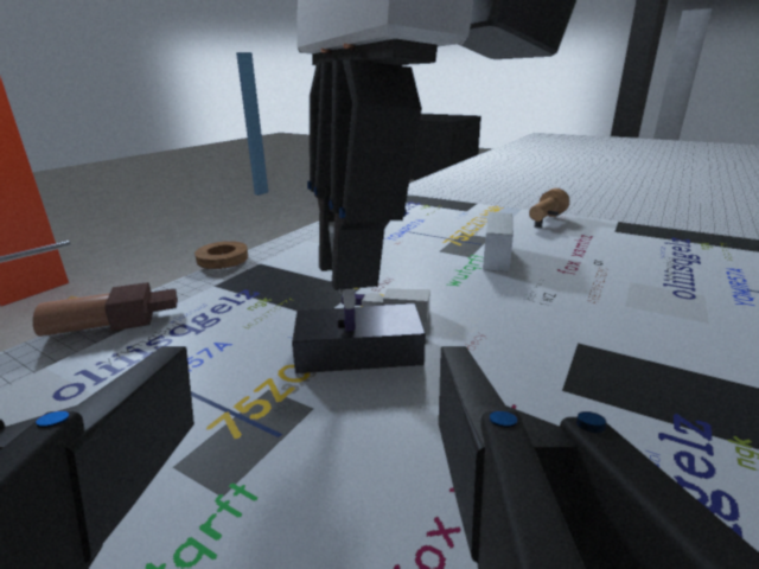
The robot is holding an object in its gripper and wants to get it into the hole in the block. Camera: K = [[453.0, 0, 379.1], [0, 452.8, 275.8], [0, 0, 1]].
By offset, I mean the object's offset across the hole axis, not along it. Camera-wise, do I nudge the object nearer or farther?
farther
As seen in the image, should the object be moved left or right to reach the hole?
Left
